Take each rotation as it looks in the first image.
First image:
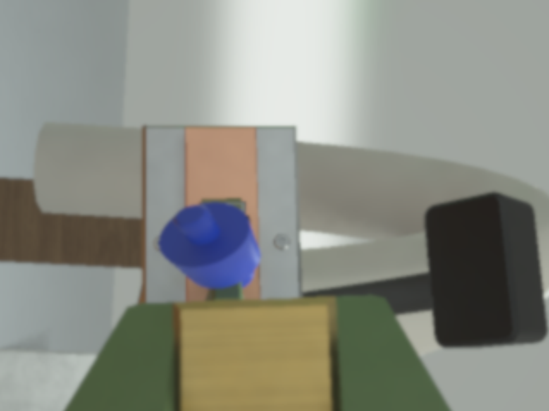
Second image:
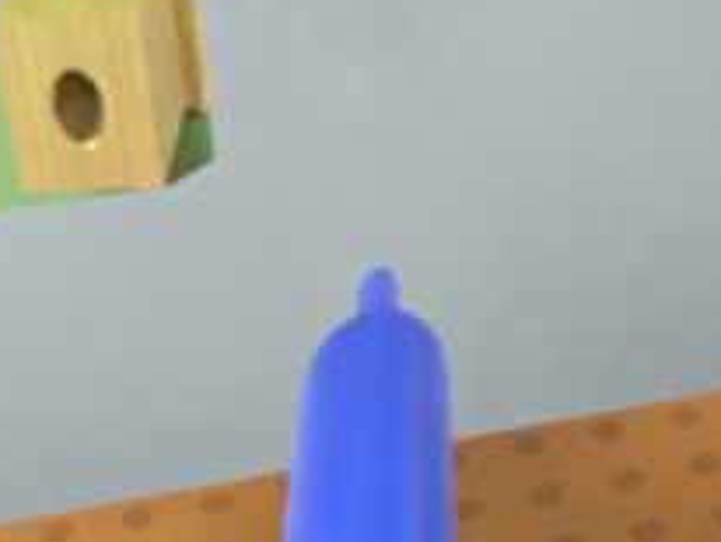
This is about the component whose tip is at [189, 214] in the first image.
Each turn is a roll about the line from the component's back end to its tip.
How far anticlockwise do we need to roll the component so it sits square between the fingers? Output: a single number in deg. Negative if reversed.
-16

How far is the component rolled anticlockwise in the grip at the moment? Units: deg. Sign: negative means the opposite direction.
16
